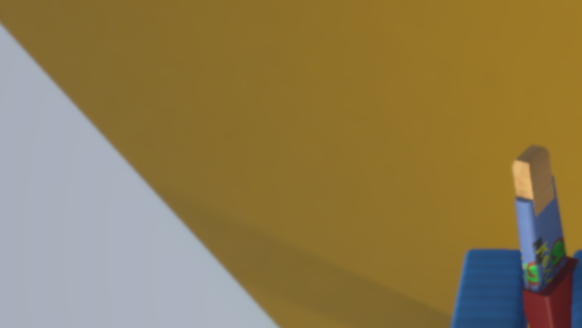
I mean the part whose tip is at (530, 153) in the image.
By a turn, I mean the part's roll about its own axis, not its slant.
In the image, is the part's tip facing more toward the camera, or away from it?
Toward
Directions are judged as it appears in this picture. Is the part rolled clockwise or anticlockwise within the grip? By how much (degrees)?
29° clockwise
